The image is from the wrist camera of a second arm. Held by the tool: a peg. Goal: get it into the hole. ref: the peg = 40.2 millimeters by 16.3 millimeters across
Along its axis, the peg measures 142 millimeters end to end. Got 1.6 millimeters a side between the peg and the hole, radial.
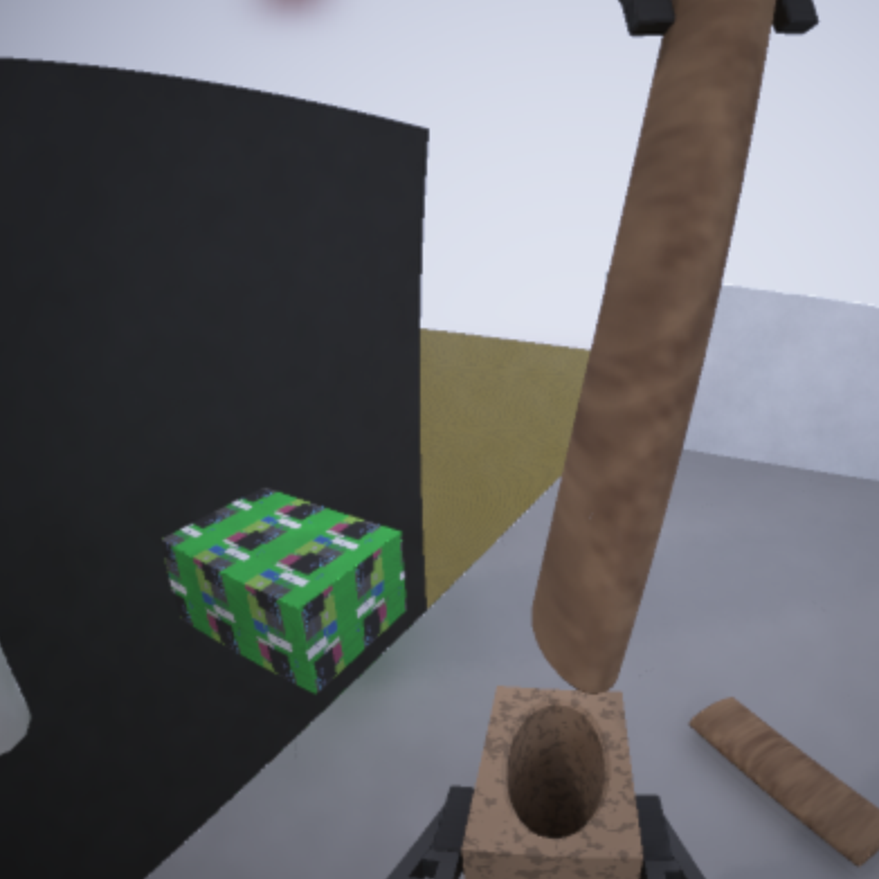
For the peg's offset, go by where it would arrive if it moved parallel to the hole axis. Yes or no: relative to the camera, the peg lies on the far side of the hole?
Yes
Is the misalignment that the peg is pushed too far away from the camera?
Yes
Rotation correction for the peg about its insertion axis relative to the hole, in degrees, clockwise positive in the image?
+10
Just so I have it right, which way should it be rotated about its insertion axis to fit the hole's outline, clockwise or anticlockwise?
Clockwise
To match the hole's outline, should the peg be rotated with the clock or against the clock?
with
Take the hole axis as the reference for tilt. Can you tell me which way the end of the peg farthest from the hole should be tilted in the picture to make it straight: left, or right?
Left
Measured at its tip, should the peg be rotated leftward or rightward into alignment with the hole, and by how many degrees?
Rightward, 10°
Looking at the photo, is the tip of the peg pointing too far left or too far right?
It's pointing too far left.
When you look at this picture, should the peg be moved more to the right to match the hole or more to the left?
left
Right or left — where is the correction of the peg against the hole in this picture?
Left
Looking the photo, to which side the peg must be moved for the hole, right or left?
Left
